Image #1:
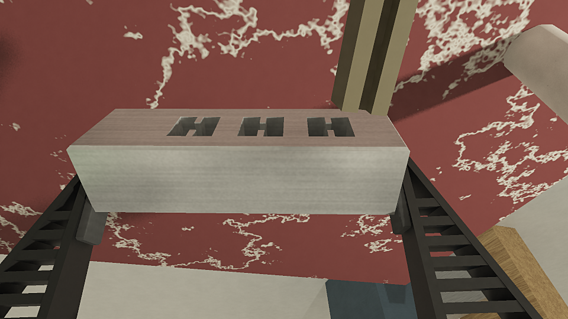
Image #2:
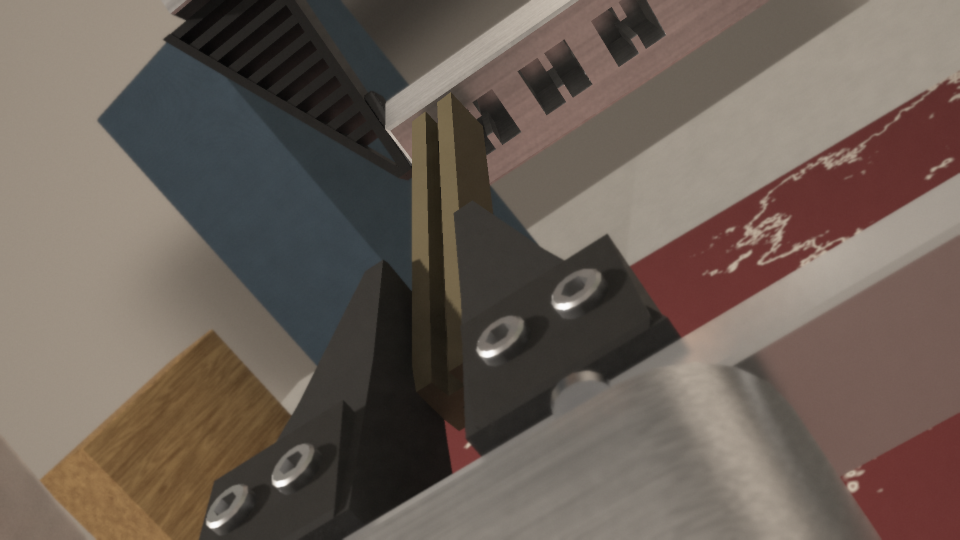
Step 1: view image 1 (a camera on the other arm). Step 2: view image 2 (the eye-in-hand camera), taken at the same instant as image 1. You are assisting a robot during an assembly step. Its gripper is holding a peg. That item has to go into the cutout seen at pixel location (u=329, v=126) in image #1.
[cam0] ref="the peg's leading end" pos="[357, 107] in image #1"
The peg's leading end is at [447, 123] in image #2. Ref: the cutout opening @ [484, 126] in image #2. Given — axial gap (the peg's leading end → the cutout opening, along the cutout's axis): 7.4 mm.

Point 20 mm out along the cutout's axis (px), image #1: [336, 35]
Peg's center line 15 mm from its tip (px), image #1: [375, 27]
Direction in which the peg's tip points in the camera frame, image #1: [-0.13, 0.91, 0.40]
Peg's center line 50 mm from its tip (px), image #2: [458, 309]
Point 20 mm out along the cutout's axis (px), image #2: [495, 163]
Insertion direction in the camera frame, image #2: [-0.09, -0.45, 0.89]
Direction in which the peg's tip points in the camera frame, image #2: [-0.06, -0.63, 0.78]
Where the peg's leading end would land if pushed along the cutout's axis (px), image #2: [445, 111]
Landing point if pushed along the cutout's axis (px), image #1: [352, 139]

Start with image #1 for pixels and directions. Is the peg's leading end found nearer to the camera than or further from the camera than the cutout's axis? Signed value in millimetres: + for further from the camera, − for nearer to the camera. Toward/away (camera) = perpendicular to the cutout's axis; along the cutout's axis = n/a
-5.6

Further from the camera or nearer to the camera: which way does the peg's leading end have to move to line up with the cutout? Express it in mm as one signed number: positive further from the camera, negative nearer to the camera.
5.6

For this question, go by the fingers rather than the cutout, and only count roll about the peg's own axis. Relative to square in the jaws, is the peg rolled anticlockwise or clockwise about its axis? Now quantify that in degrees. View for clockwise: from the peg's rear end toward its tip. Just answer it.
Anticlockwise, 6°

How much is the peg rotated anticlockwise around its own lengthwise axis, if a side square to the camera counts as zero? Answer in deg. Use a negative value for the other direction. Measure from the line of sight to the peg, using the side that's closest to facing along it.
20

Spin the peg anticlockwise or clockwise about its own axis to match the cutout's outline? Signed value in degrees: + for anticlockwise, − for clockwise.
-6

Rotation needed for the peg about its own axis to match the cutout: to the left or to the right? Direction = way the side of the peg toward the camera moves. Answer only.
Left

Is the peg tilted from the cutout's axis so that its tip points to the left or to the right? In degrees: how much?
Left, 6°

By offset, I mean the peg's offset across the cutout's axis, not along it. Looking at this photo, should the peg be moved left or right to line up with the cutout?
It should be moved left.

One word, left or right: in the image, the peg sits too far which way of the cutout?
right

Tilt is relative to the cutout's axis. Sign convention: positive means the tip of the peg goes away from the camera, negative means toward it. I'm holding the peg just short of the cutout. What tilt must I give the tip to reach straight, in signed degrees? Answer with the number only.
10

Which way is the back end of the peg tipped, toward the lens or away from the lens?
Away from the lens
